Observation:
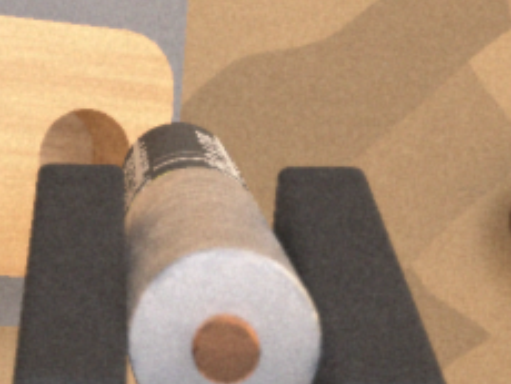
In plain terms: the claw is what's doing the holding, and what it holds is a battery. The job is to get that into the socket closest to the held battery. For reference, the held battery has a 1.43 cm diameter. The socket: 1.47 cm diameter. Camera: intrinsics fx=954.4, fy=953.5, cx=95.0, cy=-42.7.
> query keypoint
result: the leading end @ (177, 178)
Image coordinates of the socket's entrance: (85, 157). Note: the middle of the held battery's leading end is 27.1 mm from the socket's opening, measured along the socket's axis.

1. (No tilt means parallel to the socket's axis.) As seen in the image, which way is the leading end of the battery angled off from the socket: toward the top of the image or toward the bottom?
top
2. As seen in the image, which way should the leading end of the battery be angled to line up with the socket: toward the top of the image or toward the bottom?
bottom
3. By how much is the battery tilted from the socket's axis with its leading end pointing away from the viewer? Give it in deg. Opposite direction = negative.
17
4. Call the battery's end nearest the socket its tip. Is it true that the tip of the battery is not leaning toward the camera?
Yes
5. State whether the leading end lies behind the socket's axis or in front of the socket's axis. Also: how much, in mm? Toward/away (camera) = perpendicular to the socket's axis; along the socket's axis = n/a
3.8 mm behind
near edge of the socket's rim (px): (39, 148)
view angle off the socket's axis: 18 deg
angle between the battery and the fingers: 23 deg
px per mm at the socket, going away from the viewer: 6.3
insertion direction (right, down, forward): [-0.31, 0.14, 0.94]
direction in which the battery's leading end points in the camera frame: [0.02, -0.01, 1.00]
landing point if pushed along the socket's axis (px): (108, 163)
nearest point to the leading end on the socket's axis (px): (150, 170)
